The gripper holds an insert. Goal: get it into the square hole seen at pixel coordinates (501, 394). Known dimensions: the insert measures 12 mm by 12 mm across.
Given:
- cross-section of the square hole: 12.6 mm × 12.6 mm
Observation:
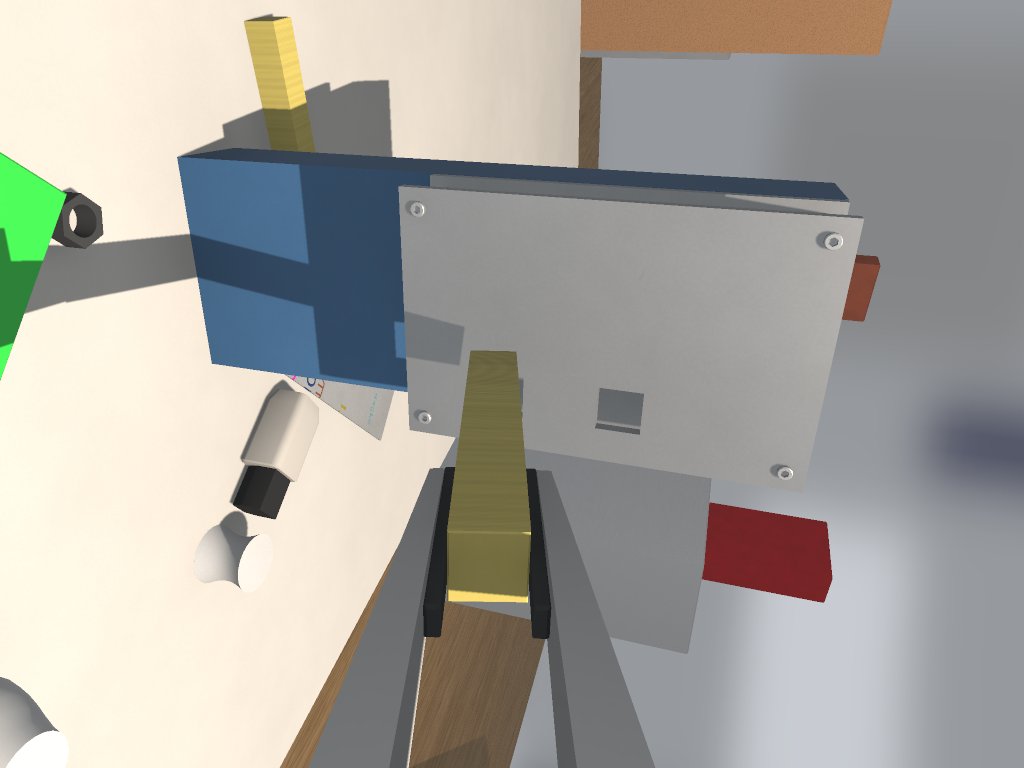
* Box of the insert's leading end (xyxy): [469, 349, 516, 394]
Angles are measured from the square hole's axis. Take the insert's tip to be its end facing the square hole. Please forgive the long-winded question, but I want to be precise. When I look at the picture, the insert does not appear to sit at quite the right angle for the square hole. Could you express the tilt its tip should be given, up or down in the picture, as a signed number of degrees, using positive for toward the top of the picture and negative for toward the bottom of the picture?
+5°
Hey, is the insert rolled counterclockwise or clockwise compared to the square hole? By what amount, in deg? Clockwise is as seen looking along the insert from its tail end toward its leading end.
0°
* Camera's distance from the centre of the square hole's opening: 20.2 cm
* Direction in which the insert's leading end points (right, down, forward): [-0.02, -0.33, 0.94]
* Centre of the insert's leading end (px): [492, 372]
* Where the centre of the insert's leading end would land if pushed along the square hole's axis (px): [506, 355]
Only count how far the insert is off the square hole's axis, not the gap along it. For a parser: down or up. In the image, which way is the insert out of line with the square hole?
up
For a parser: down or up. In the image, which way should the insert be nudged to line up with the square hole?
down
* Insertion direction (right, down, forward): [0.28, -0.39, 0.88]
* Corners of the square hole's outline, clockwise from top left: [481, 371], [523, 377], [522, 417], [480, 411]
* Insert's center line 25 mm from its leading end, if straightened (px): [460, 412]
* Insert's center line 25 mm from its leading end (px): [492, 406]
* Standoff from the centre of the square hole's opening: 12 mm
